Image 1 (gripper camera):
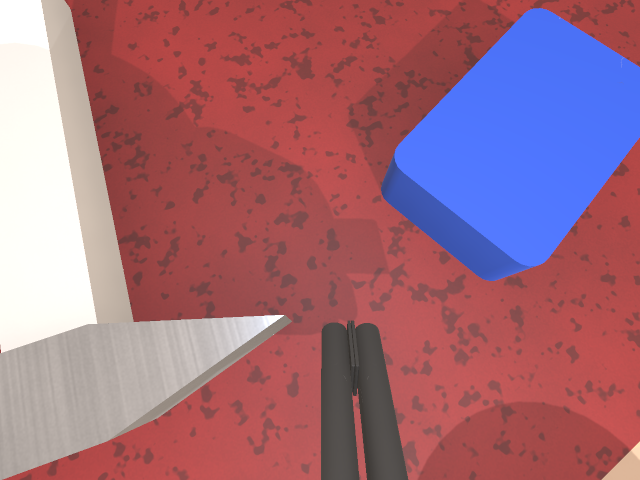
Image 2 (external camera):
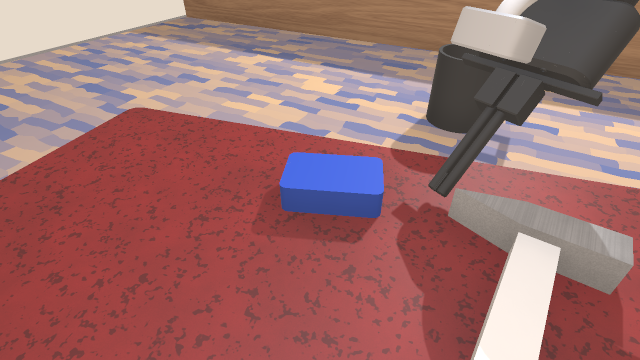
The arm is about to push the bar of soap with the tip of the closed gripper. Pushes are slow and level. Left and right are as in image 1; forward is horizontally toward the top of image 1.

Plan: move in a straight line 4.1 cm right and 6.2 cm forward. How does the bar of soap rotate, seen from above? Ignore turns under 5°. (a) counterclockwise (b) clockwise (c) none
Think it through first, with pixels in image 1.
The push goes from [349, 334] to [458, 157].
In image 1, it goes mostly up.
The center of mass is at [515, 143].
The push's line passes left of the center of mass.
Pushing up, left of the center of mass, turns it clockwise.
Answer: b
